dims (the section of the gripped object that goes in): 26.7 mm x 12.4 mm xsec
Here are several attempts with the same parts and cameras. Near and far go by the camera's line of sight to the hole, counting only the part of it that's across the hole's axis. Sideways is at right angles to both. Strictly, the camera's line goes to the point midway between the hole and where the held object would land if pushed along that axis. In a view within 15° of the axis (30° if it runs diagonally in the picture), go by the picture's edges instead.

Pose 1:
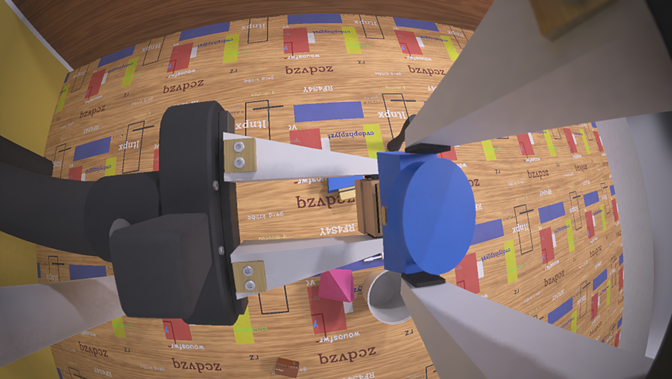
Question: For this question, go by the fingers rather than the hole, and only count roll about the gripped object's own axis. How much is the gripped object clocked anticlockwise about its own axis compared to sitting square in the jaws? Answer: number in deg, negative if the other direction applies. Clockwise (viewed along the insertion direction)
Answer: 5
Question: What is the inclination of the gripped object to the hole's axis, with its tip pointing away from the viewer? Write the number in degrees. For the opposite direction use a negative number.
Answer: 0
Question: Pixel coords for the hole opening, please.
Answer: x=387, y=207

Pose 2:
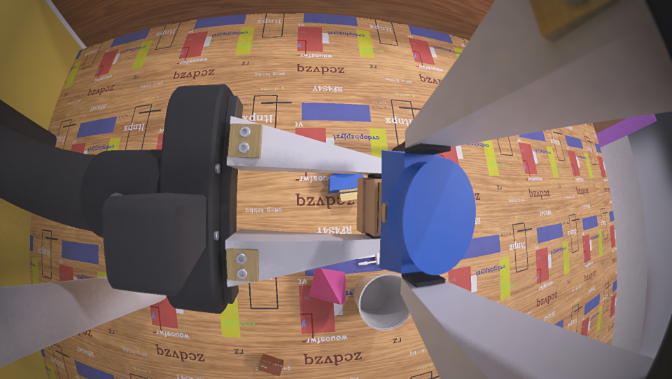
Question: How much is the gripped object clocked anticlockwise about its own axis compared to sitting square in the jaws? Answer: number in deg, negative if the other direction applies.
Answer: 0
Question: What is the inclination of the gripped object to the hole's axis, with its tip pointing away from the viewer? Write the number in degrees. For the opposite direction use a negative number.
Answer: 0
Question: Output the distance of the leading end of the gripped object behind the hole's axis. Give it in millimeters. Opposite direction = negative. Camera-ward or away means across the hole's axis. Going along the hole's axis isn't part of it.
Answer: 0.0
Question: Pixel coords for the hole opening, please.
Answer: x=388, y=207

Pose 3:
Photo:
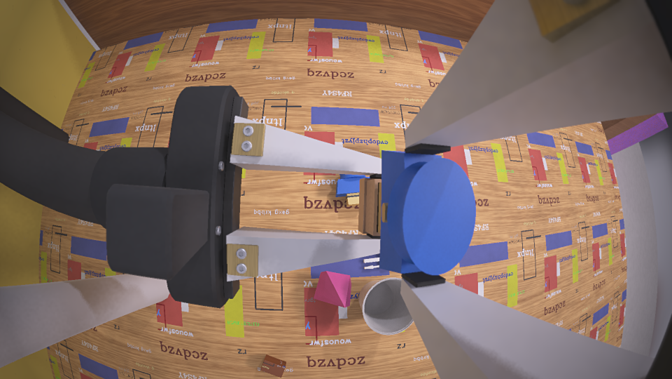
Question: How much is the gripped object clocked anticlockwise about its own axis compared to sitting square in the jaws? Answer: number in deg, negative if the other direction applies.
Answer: 0
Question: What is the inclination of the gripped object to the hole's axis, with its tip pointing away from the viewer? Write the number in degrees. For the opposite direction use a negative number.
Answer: -3
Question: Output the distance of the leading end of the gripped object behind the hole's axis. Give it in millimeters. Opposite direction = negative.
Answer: -0.1
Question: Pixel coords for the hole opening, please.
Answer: x=388, y=207

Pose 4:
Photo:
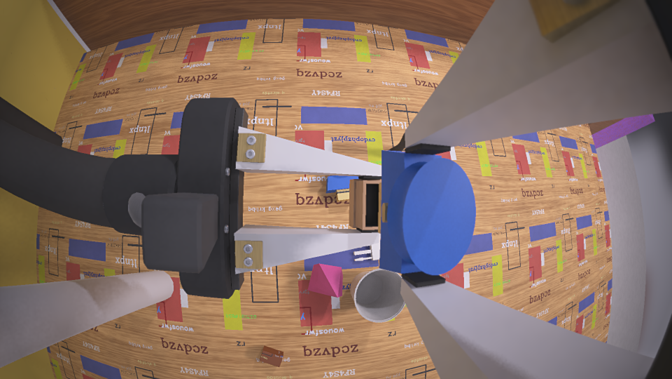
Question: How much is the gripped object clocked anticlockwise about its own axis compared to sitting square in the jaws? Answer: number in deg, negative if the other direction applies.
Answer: 0
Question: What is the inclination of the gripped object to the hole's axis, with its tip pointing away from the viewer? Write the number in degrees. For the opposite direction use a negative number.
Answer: 0
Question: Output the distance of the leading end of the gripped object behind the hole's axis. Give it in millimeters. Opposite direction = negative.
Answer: 0.0
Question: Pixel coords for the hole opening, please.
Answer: x=375, y=205

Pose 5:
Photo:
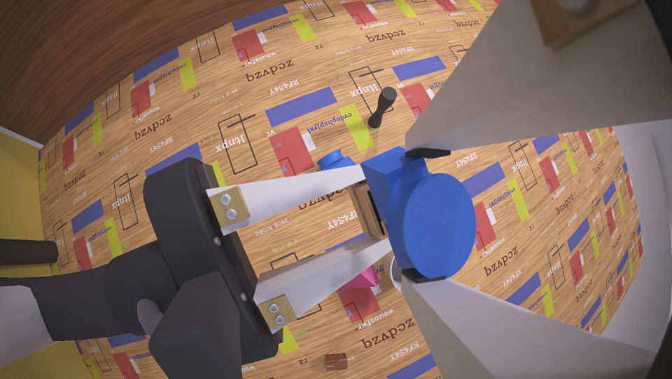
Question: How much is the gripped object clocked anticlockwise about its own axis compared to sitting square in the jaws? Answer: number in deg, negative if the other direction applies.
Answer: 25
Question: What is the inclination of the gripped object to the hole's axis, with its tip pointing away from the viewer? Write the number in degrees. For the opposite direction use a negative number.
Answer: -3
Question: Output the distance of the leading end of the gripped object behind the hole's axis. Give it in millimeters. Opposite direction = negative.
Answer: -1.9
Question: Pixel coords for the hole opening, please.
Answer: x=385, y=209

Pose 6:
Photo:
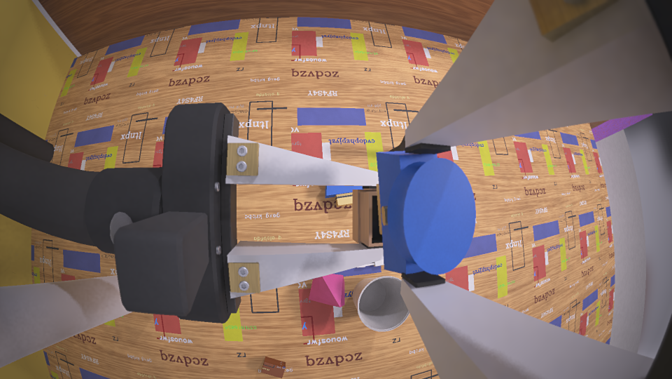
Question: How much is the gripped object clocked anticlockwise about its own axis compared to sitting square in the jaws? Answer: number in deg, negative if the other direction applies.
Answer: 6
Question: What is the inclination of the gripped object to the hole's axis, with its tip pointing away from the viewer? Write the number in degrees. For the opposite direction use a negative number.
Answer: 0
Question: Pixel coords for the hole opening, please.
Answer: x=382, y=219

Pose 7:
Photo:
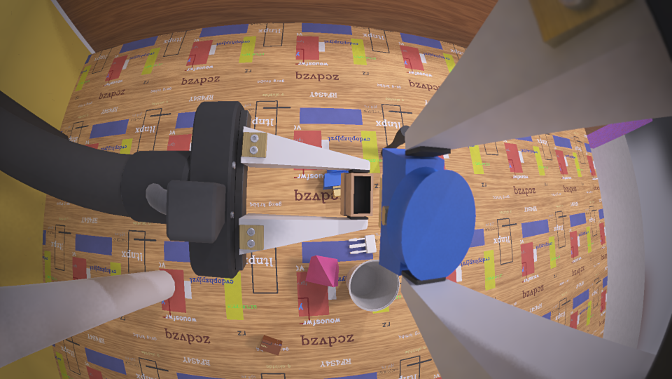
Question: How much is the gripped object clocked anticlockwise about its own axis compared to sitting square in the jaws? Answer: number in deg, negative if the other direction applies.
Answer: 2
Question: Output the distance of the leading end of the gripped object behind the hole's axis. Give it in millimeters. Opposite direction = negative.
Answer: 2.2
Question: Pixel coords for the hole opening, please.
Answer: x=362, y=194

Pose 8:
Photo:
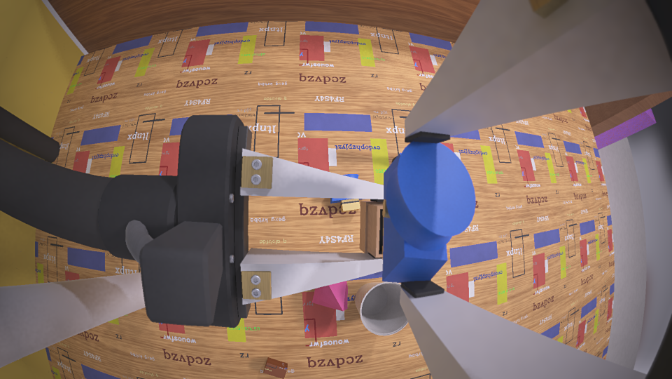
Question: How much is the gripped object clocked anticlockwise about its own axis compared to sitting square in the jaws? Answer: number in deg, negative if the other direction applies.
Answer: -9
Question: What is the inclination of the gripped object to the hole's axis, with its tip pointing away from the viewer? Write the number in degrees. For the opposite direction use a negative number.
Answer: 16
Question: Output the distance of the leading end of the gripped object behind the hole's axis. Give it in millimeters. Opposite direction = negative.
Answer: -3.8
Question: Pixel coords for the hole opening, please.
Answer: x=389, y=231
